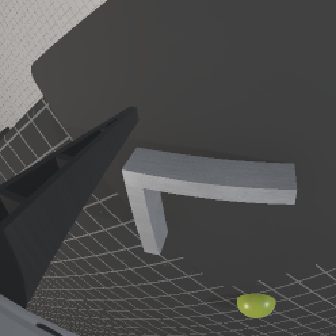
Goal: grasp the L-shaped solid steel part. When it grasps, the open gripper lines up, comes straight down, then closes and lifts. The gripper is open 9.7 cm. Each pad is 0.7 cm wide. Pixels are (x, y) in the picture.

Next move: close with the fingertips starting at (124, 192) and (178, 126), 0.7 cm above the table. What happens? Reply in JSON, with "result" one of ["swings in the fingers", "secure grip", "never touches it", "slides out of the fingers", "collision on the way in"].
{"result": "slides out of the fingers"}
